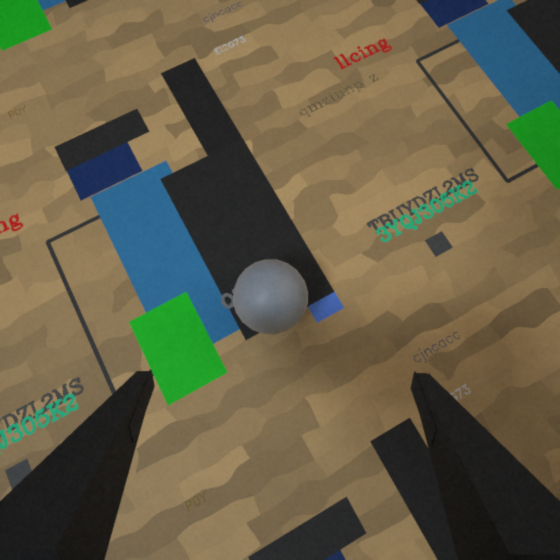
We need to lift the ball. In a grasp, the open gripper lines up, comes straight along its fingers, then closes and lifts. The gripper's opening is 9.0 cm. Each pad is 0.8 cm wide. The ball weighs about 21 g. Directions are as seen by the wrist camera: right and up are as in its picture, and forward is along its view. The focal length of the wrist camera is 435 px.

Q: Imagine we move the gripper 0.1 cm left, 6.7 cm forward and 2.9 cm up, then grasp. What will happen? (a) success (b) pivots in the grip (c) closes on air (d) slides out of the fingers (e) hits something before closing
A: d
